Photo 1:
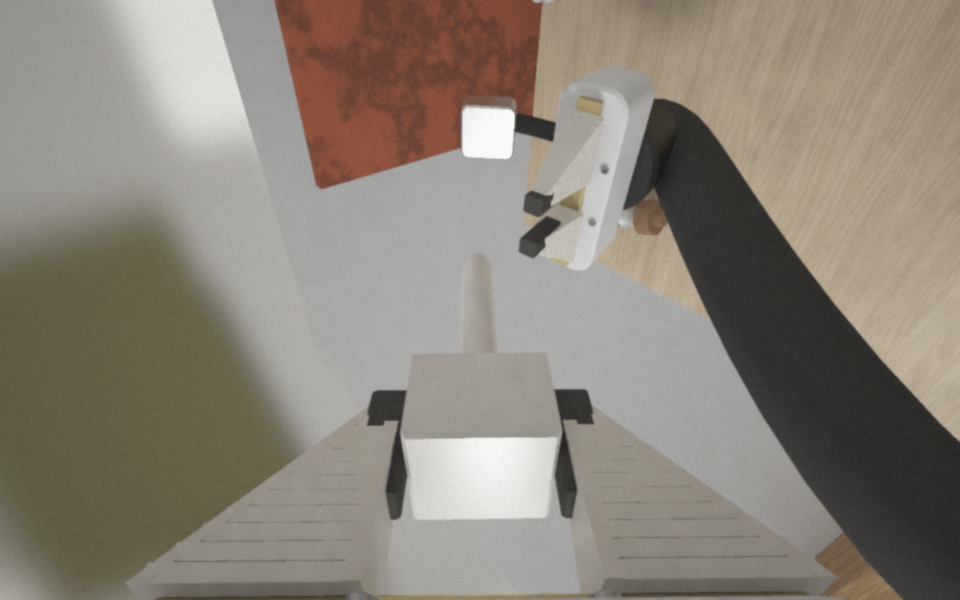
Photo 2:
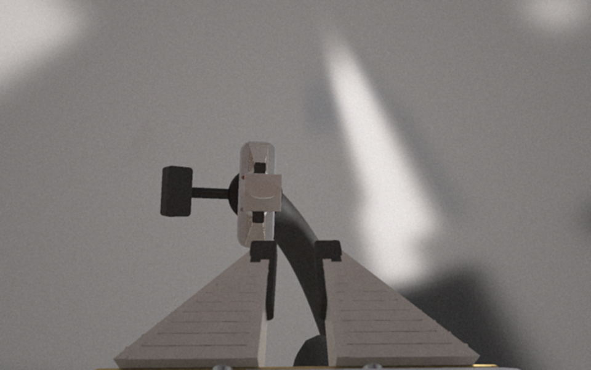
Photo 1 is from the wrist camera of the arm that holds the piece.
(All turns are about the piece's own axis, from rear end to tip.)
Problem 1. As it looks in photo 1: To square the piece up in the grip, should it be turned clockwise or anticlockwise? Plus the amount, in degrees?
0.0°
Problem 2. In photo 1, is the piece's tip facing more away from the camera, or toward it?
Away
